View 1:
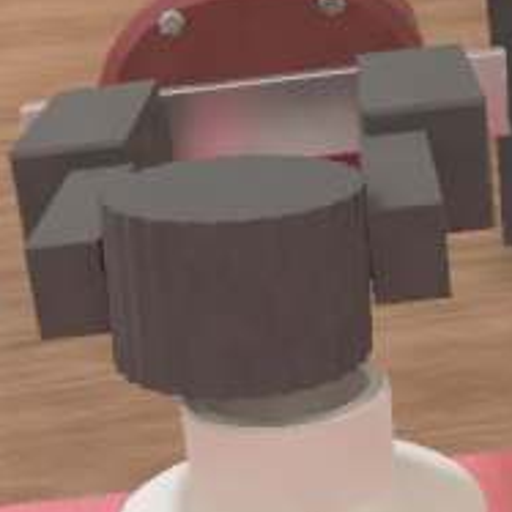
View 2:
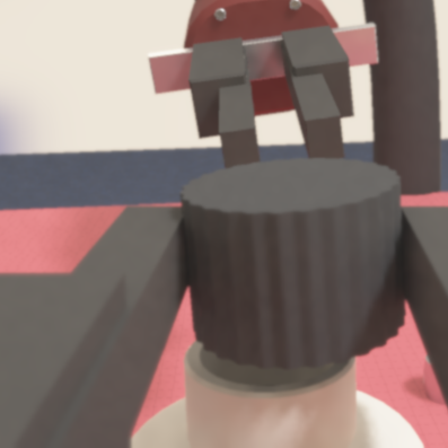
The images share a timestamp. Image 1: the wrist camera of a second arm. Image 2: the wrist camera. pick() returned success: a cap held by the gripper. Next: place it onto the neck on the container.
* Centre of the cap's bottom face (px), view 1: [242, 351]
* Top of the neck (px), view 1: [283, 386]
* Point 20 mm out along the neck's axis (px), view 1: [270, 265]
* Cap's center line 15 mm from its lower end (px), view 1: [236, 259]
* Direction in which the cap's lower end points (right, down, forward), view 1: [0.07, 0.94, 0.34]
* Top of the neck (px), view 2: [270, 350]
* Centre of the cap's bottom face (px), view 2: [299, 317]
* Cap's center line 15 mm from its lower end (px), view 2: [294, 241]
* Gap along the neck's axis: 6.5 mm
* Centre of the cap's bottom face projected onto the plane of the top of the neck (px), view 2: [300, 349]
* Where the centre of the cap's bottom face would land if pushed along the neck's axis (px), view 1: [247, 390]
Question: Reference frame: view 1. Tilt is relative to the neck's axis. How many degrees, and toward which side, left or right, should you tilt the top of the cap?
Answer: 2.7 degrees, left
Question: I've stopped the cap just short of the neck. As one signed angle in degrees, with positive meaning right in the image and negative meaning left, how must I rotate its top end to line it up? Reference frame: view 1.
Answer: -2.7°
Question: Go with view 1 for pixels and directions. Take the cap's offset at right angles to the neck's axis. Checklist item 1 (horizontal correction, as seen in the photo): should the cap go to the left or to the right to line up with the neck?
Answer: Right
